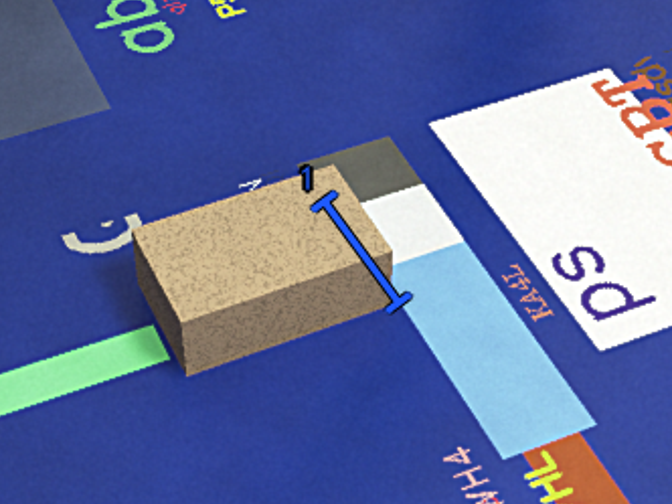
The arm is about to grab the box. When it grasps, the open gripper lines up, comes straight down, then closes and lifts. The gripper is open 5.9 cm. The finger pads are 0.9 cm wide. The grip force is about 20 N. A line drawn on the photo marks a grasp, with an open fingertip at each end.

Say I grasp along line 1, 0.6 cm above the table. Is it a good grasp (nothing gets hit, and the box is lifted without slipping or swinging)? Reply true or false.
true
